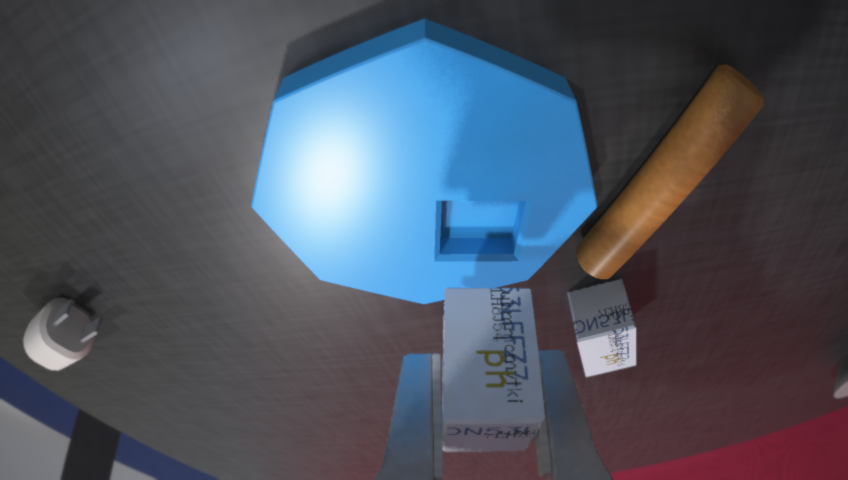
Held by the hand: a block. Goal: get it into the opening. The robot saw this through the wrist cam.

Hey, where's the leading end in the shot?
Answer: (484, 310)

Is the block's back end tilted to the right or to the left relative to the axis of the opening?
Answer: left

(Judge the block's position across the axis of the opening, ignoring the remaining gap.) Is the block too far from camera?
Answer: Yes

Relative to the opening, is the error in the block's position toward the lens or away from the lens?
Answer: Away from the lens

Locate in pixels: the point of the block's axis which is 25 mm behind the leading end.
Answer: (488, 418)

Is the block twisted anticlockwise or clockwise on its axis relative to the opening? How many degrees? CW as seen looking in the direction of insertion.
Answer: anticlockwise, 1 degree

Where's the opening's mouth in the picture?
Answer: (480, 233)

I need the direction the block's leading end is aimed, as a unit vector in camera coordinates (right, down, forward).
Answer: [0.04, -0.73, 0.68]

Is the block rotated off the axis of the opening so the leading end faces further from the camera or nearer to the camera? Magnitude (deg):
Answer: further, 3 degrees

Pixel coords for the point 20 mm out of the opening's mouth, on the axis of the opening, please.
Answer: (488, 309)

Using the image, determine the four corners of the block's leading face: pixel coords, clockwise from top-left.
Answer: (448, 287), (526, 288), (515, 329), (446, 329)

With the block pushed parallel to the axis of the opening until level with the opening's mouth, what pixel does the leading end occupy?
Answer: (478, 254)

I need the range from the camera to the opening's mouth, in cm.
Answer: 10.6 cm

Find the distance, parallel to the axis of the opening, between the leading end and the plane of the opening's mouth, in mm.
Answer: 15.5 mm
